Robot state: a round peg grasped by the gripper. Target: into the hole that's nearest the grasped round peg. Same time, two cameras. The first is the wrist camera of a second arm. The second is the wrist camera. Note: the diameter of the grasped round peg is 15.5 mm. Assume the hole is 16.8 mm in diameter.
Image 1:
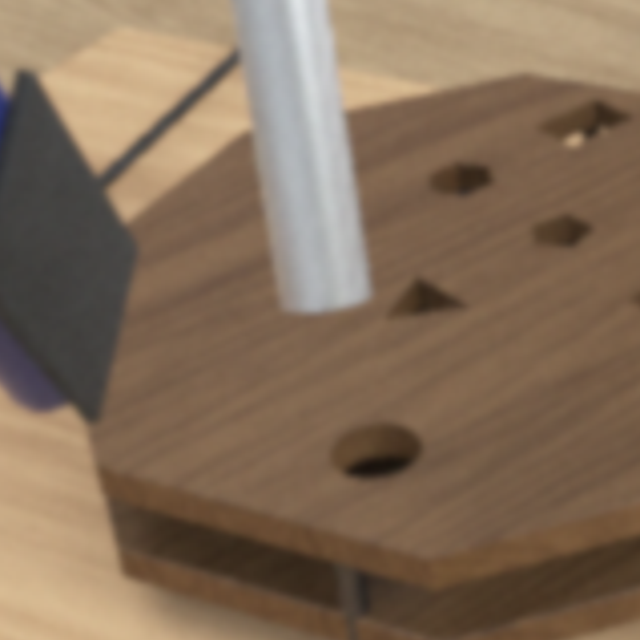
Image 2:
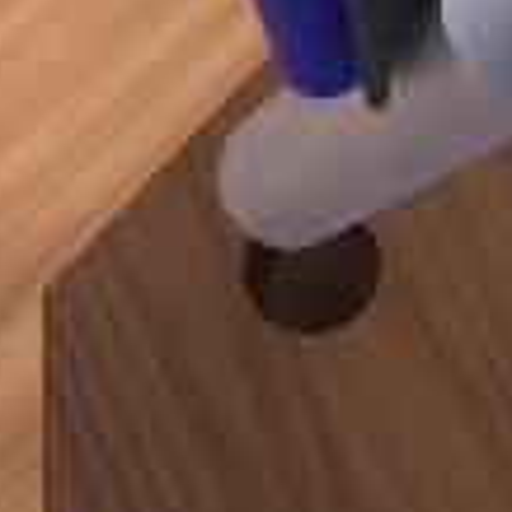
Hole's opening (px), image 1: (376, 450)
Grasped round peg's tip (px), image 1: (326, 300)
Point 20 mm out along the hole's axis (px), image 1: (362, 358)
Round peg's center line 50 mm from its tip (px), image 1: (279, 4)
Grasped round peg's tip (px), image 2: (289, 176)
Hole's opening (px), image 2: (310, 265)
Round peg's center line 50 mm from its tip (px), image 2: (423, 85)
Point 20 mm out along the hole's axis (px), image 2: (294, 237)
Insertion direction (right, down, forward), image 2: [0.01, 0.29, 0.96]
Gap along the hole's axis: 33 mm
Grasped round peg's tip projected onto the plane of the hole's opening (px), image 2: (316, 229)
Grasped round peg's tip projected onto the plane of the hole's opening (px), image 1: (351, 454)

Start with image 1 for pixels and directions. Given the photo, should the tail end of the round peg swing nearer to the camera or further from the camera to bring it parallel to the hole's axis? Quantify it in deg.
Nearer, 19°

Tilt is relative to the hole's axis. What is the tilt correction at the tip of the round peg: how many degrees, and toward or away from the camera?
19° away from the camera
